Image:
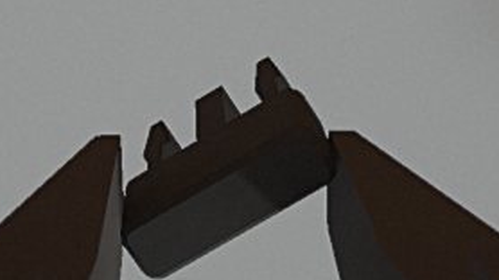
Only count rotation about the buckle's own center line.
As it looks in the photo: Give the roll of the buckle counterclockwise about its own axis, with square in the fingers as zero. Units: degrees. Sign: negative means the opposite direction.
31

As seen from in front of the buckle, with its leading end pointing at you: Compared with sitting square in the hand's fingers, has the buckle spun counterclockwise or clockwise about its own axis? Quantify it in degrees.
31° clockwise
